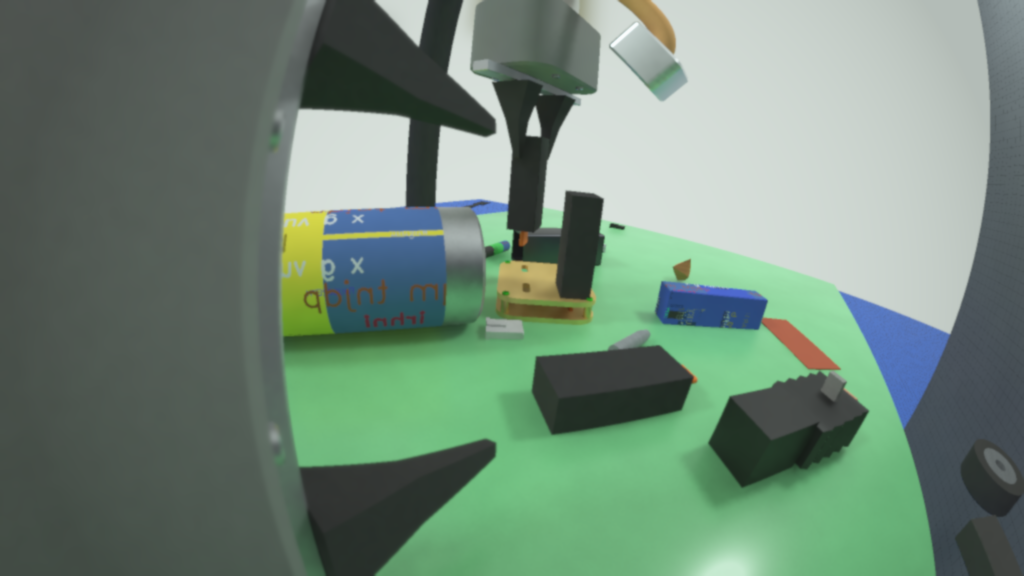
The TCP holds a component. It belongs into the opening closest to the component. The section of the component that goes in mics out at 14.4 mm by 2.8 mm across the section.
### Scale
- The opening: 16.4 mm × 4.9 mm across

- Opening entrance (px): (524, 268)
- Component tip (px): (523, 243)
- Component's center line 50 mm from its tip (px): (529, 170)
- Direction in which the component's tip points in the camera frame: [-0.07, 0.93, 0.36]
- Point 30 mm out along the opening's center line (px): (528, 227)
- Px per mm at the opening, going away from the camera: 0.4
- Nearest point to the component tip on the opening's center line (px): (527, 240)
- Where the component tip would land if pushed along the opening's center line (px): (520, 272)
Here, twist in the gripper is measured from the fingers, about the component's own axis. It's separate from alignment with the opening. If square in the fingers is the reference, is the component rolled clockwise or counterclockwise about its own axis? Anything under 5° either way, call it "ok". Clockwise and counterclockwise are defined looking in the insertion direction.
Counterclockwise
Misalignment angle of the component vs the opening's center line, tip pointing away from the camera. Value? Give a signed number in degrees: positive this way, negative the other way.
0
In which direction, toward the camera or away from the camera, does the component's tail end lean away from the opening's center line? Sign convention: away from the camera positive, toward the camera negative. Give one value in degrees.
0
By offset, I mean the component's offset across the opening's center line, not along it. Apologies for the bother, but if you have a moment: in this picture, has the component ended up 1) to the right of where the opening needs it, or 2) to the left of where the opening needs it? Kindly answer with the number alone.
2
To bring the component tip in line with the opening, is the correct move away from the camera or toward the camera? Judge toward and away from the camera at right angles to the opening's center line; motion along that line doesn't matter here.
Away
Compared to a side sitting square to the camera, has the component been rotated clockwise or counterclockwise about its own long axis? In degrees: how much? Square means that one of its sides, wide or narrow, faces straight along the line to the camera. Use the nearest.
Clockwise, 12°
